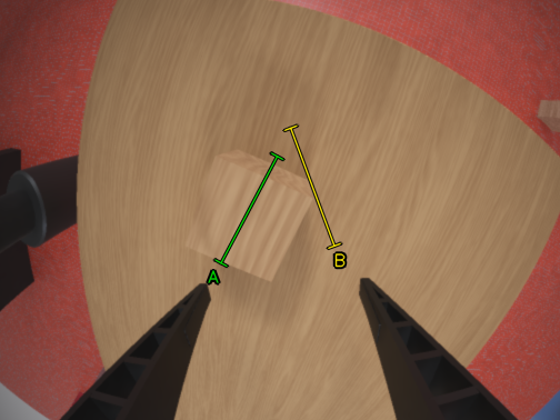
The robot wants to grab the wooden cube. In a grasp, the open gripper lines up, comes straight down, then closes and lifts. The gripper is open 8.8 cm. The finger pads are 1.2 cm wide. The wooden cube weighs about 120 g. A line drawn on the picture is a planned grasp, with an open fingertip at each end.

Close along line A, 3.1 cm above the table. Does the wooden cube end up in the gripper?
Yes
